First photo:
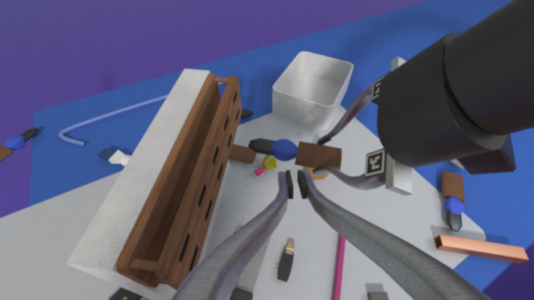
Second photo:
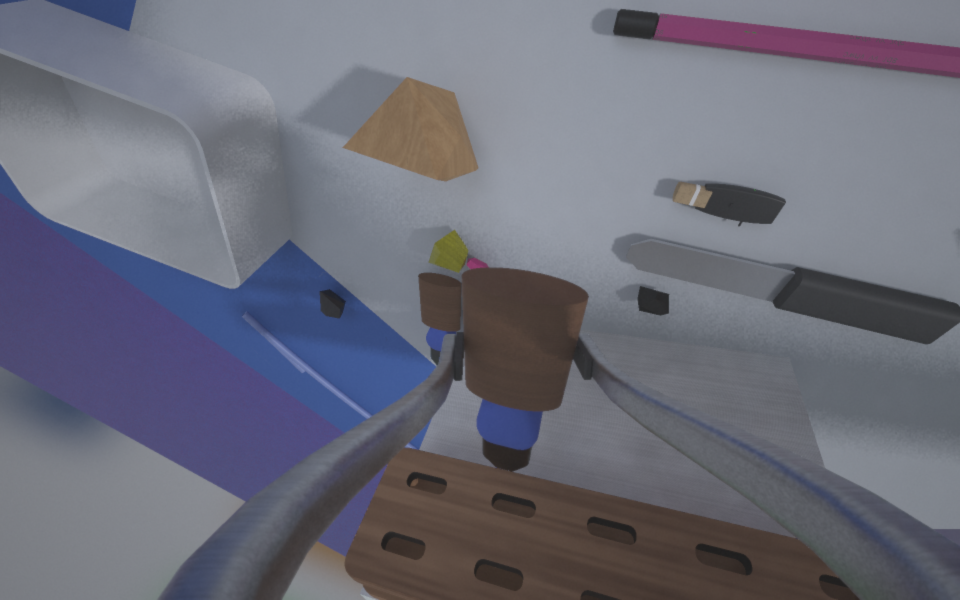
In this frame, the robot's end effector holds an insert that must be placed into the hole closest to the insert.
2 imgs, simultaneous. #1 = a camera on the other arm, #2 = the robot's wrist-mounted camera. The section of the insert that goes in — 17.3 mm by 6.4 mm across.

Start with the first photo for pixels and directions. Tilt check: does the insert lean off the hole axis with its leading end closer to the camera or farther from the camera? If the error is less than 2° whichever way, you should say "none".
Farther
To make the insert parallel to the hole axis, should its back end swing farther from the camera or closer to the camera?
Farther
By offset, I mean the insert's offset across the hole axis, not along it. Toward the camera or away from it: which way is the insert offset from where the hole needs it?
Away
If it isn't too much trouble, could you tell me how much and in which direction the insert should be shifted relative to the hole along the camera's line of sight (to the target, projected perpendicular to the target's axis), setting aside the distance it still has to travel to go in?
7.4 mm toward the camera
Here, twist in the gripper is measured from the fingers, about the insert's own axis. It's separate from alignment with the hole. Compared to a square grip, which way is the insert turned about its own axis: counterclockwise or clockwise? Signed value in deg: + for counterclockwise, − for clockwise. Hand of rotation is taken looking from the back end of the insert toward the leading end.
-16
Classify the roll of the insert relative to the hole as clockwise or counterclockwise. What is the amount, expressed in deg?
1° counterclockwise
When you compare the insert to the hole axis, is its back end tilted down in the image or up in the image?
Down
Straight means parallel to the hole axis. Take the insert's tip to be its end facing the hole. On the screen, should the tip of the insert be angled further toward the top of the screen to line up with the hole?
No
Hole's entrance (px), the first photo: x=229, y=140
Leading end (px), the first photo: x=249, y=143
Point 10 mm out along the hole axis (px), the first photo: x=239, y=141
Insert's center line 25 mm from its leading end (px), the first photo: x=273, y=148
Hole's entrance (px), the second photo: x=513, y=505
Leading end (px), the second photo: x=504, y=465
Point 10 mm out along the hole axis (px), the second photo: x=512, y=494
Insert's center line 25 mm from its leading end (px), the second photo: x=508, y=432
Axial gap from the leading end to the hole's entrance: 18.5 mm
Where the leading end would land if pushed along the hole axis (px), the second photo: x=507, y=486
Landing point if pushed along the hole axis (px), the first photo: x=231, y=141
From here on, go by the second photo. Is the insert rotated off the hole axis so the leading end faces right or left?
Left
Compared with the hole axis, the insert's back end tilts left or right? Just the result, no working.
Right
